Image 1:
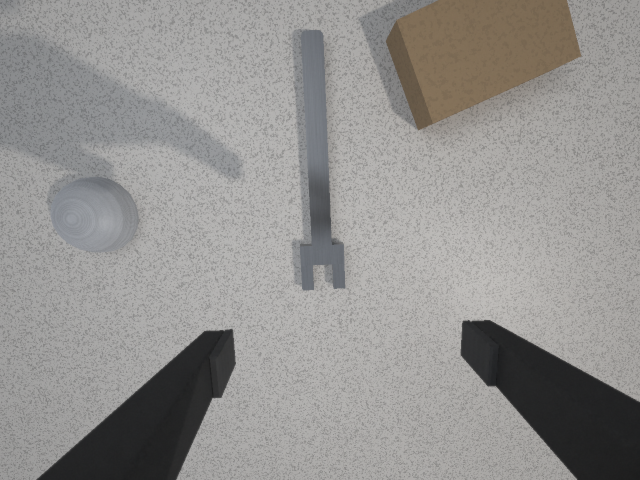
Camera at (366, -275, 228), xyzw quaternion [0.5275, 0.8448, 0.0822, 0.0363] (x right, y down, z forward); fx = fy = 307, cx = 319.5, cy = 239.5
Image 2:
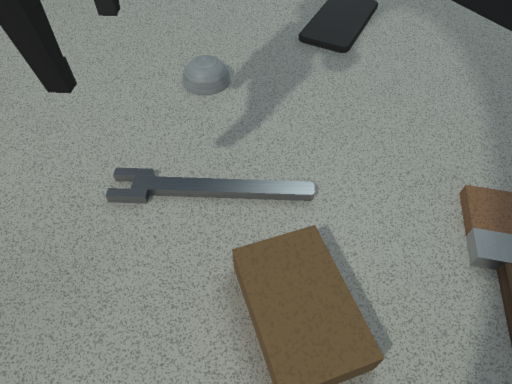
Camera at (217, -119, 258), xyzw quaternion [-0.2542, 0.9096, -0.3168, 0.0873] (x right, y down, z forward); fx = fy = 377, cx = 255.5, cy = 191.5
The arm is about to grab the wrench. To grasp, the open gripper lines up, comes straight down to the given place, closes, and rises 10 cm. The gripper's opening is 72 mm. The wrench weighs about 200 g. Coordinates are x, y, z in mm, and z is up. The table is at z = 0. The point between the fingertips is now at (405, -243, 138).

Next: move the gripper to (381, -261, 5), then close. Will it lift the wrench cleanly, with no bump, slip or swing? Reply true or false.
true

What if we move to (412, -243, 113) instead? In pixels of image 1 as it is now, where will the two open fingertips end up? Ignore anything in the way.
(243, 328) and (422, 321)

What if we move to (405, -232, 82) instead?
(283, 296) and (426, 291)

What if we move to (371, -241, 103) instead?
(293, 234) and (466, 229)

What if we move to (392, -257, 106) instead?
(235, 265) and (411, 259)
